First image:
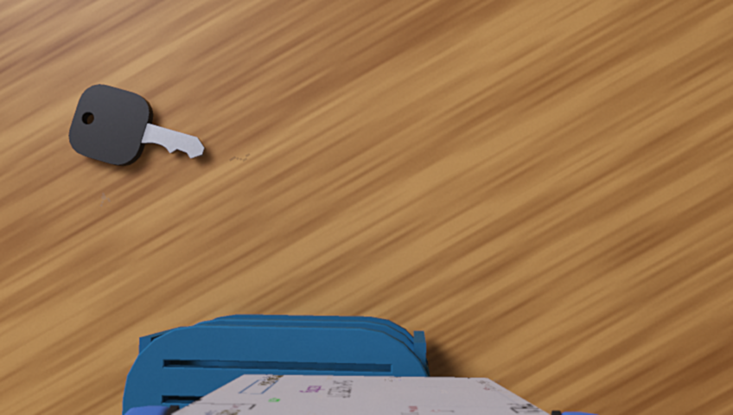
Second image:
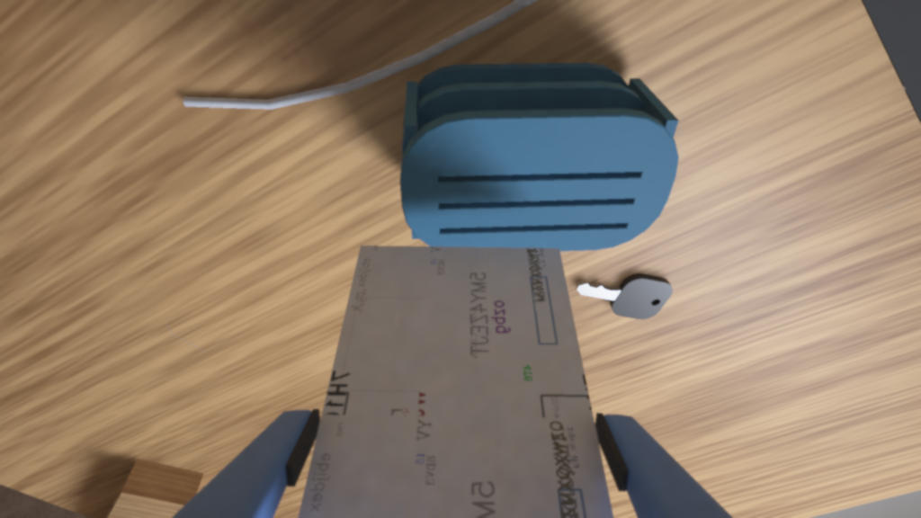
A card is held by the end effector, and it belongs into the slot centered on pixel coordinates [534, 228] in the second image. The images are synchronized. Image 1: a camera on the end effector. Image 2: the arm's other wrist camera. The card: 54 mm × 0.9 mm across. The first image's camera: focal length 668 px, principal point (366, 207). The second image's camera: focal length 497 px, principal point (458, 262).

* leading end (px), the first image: (365, 378)
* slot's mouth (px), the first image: (276, 366)
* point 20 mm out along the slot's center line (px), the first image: (256, 380)
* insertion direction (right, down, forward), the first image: [0.07, 0.09, 0.99]
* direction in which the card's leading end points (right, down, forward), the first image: [0.00, 0.15, 0.99]
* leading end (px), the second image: (459, 247)
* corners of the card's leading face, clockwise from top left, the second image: (365, 245), (554, 247), (553, 250), (366, 247)
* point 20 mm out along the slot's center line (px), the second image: (547, 274)
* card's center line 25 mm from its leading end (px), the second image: (458, 318)
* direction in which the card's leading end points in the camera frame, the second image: [0.01, -0.69, 0.72]
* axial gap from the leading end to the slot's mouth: 9 mm
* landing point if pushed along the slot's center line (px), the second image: (458, 228)
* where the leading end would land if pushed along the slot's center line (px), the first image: (368, 371)

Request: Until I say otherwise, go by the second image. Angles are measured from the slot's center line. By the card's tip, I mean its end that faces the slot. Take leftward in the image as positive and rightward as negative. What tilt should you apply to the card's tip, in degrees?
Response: 5°

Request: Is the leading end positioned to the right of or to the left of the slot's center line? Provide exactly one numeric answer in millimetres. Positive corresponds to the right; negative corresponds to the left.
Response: -21

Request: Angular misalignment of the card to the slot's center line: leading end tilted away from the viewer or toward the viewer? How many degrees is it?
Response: 3° toward

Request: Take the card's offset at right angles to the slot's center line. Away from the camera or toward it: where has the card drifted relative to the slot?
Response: Toward it

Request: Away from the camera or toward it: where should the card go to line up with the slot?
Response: Away from it

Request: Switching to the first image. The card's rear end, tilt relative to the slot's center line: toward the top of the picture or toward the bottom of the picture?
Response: up

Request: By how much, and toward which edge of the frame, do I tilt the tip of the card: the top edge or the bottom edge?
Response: 4° toward the top edge
